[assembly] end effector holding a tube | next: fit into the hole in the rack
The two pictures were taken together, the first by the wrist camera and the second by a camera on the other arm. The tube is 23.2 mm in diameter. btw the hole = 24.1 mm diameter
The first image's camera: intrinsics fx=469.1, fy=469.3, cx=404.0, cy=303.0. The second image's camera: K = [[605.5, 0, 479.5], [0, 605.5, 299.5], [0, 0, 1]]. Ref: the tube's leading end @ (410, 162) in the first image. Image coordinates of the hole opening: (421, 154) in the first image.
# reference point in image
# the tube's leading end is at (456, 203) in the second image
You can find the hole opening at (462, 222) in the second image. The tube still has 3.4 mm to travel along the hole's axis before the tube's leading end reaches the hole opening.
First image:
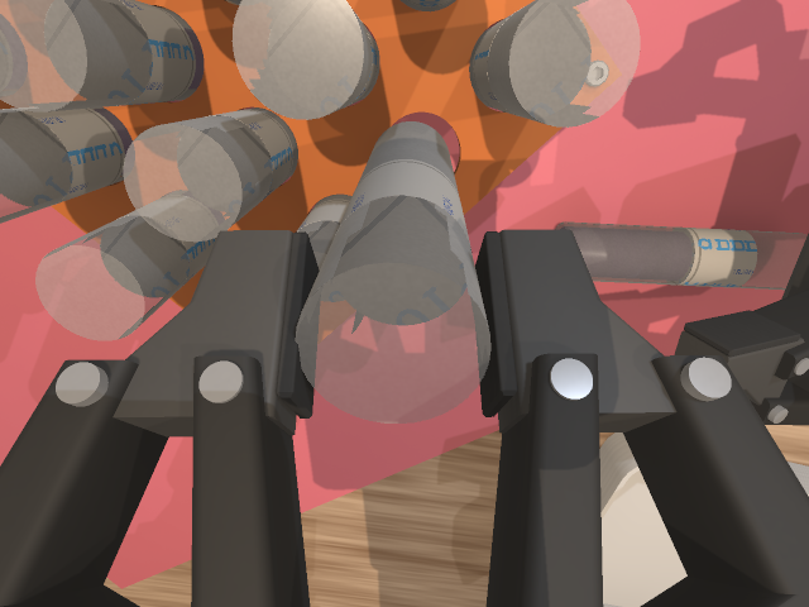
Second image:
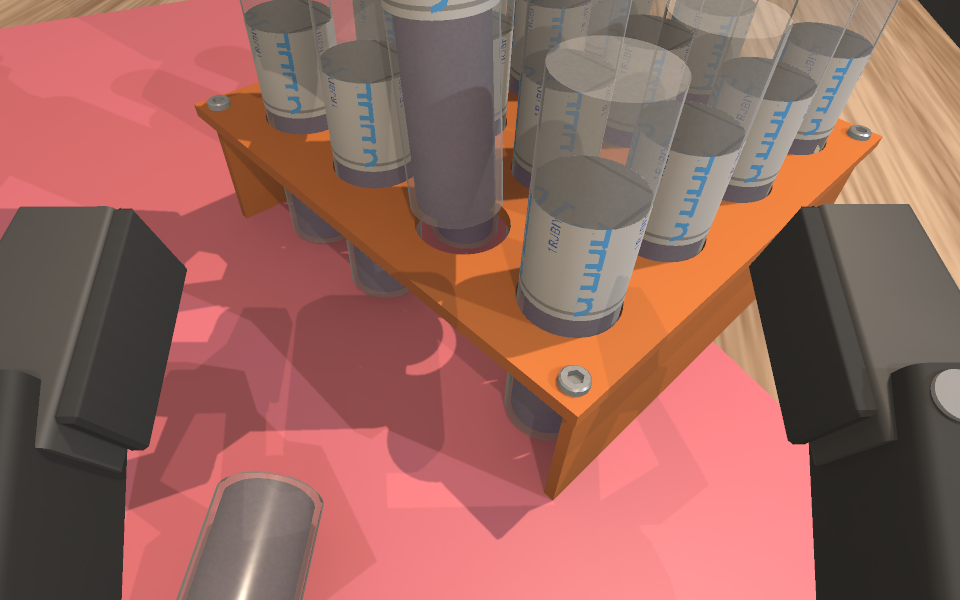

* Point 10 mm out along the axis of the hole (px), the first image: (422, 160)
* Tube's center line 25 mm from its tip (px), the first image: (408, 185)
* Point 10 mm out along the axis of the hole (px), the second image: (463, 189)
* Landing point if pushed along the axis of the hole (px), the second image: (456, 214)
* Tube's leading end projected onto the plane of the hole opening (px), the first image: (410, 160)
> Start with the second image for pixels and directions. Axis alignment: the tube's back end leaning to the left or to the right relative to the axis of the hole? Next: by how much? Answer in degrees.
4 degrees left
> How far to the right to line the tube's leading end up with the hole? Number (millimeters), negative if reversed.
2
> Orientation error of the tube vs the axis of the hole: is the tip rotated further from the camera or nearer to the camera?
Nearer
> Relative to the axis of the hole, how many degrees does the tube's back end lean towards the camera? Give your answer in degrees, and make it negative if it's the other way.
-2
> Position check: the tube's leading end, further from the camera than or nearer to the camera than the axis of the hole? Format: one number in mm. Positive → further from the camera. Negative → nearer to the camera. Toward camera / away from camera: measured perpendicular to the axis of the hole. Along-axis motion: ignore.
3
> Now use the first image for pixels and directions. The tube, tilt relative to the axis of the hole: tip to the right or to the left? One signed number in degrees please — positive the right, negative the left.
2
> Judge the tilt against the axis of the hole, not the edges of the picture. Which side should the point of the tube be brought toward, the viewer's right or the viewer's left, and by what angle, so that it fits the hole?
The viewer's left, 2°
